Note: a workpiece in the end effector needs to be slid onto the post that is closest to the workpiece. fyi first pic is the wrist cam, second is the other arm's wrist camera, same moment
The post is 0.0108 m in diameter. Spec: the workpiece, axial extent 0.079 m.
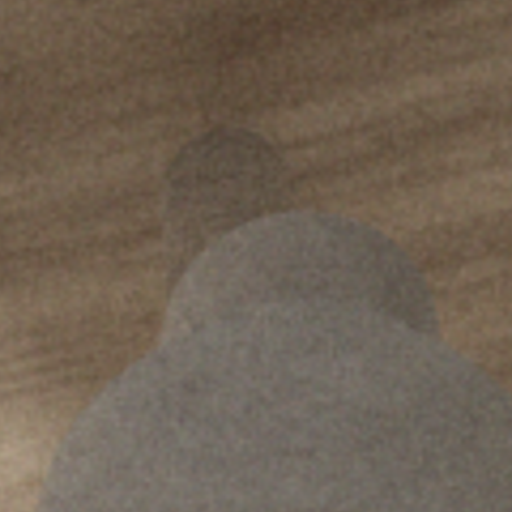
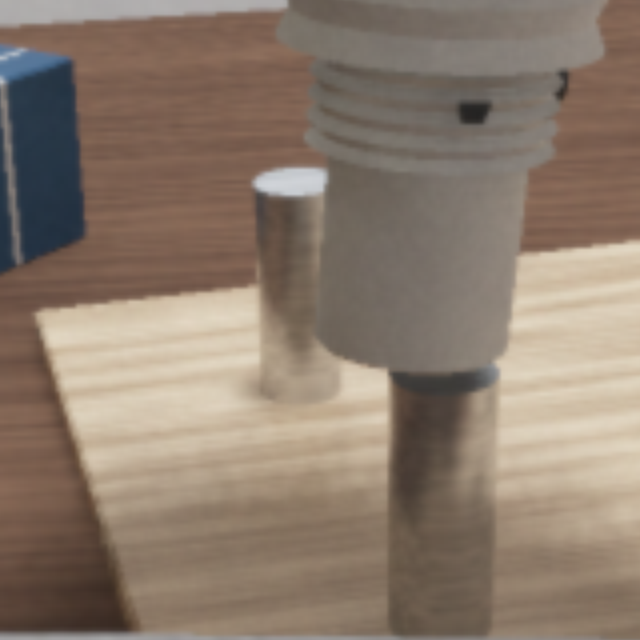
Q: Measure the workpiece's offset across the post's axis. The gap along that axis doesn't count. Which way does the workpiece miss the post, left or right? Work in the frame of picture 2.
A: left

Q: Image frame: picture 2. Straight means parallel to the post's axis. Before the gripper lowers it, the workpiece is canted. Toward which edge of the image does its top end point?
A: Right

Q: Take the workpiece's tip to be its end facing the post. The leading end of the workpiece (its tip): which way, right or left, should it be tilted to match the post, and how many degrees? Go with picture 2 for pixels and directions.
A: Right, 4.6°

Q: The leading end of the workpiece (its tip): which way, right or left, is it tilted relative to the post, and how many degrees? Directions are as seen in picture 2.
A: Left, 4.6°

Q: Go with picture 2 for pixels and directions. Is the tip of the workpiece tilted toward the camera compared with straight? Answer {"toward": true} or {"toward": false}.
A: {"toward": true}
